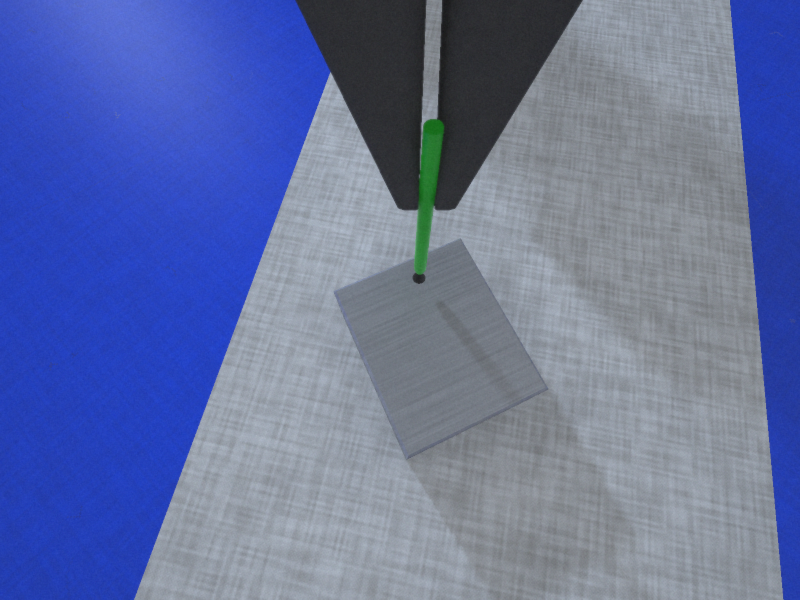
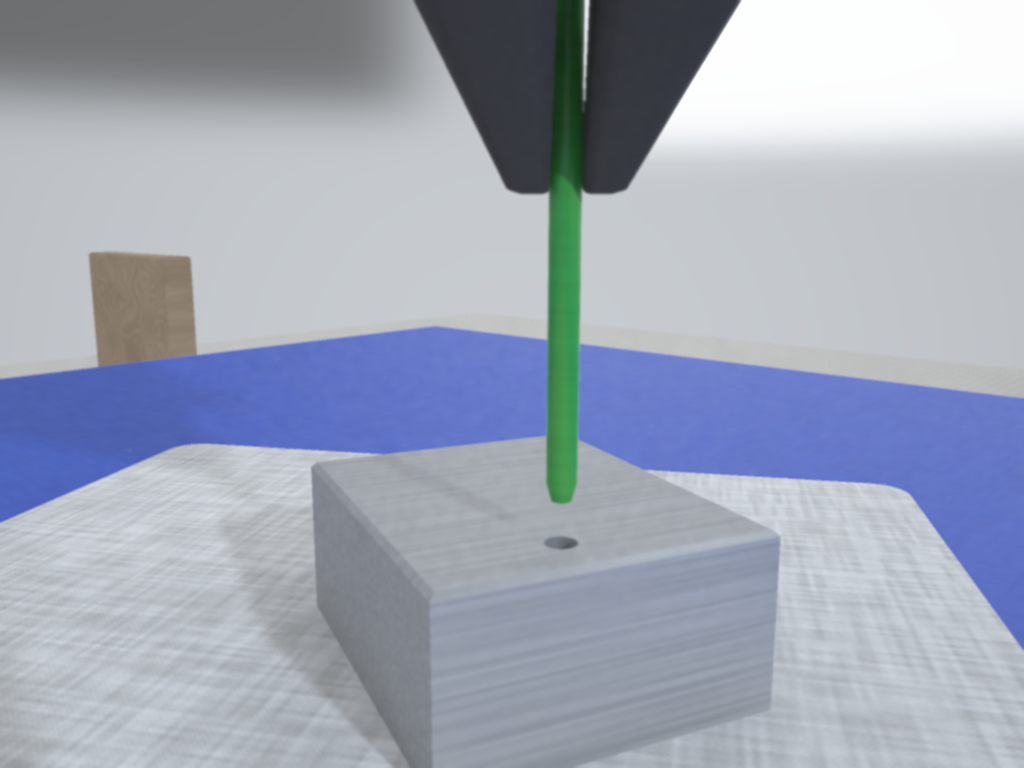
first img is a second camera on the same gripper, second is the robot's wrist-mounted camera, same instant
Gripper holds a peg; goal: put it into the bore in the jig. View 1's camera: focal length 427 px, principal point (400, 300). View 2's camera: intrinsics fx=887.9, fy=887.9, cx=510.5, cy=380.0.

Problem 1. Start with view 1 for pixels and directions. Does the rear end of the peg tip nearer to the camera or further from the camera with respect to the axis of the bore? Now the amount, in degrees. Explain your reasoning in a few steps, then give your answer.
If it were straight, the peg would be seen about 25° from end-on
It's seen about 25° from end-on
Its rear end leans 25 - 25 = 0°
=> 0°
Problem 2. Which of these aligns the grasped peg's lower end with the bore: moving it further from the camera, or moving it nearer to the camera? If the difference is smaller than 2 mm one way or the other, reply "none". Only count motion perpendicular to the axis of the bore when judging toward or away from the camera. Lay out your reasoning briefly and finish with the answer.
View 1: tip at (419, 271), bore at (419, 277)
View 2: tip at (561, 500), bore at (560, 542)
Let g be the gap along the axis, d the offset away from view 1's camera, and s the offset to the right in view 1
s ≈ 0.0 mm
In view 1 it looks 2.5 mm out along the axis: 0.41 g + 0.91 d = 2.5
In view 2 it looks 5.7 mm out along the axis: 0.93 g - 0.36 d + 0.02 s = 5.7
Solving: g = 6.1 mm, d = 0.0 mm
=> none
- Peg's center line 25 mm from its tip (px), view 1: (423, 236)
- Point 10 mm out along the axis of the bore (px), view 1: (420, 266)
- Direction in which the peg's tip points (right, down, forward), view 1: [0.00, 0.36, 0.93]
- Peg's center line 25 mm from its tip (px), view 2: (563, 319)
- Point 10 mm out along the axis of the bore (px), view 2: (561, 473)
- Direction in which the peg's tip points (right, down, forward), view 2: [0.00, 0.98, 0.19]
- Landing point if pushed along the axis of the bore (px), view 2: (560, 542)
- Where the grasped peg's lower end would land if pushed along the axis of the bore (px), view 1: (418, 277)
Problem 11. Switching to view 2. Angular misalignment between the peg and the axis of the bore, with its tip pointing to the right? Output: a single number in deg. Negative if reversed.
0
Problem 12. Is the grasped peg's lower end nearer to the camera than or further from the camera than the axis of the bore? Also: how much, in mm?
0.0 mm
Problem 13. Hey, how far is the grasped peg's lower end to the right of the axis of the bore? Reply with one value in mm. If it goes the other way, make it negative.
0.0
